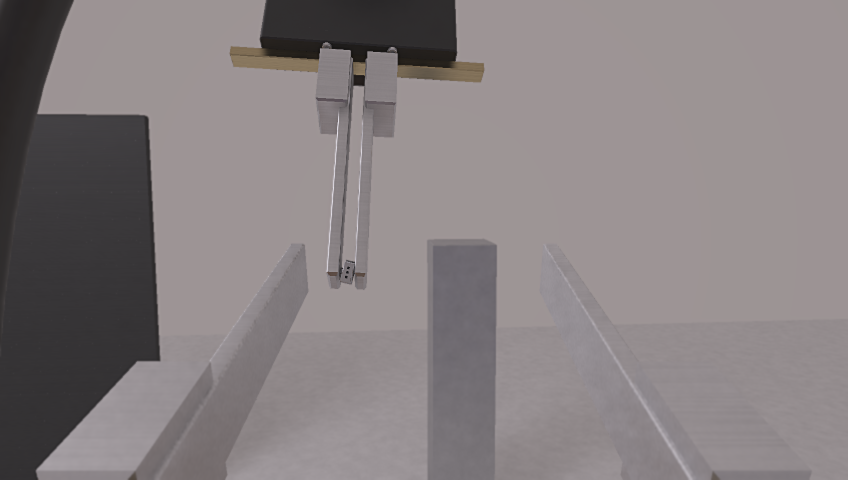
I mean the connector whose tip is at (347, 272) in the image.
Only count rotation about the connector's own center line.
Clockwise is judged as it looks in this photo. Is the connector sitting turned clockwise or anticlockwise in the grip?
Clockwise
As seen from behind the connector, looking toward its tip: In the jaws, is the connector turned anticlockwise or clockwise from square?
Anticlockwise
